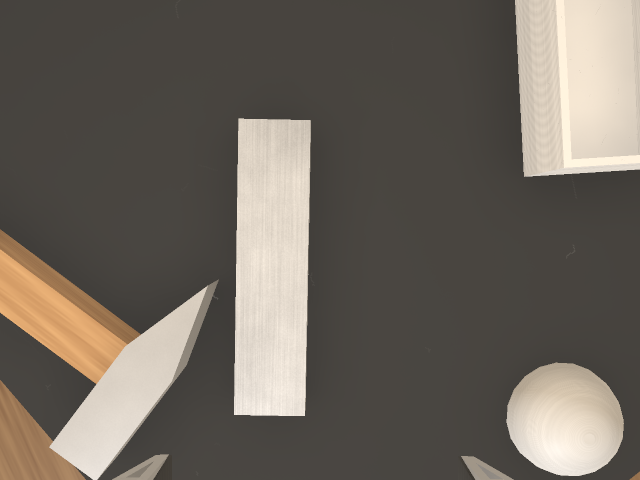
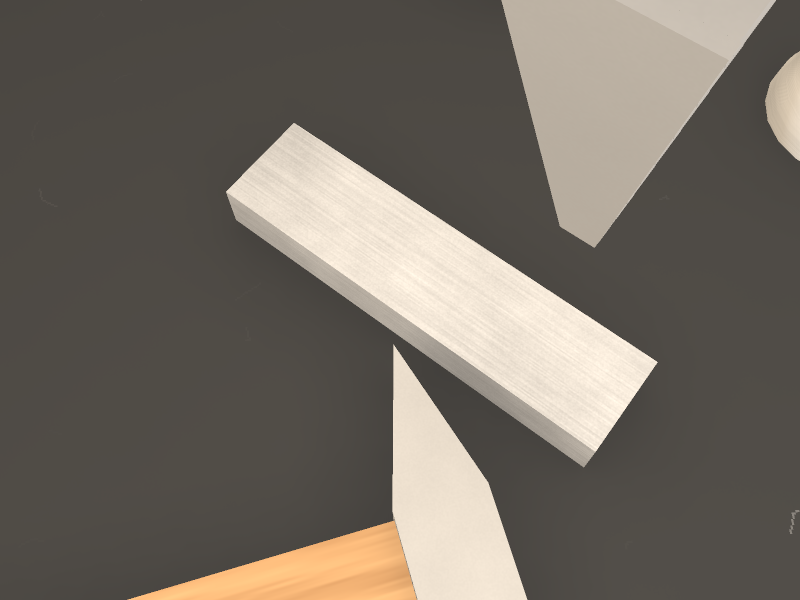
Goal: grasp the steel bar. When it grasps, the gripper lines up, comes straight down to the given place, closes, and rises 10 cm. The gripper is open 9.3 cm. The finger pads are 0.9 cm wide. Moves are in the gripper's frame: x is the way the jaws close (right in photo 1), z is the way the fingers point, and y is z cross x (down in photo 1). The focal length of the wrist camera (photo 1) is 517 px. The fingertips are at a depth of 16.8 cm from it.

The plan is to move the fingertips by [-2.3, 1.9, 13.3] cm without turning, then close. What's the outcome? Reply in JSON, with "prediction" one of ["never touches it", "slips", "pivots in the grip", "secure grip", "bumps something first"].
{"prediction": "pivots in the grip"}

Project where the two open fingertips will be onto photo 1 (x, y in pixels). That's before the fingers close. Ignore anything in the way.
[195, 391] and [355, 392]

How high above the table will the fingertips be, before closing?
1.4 cm
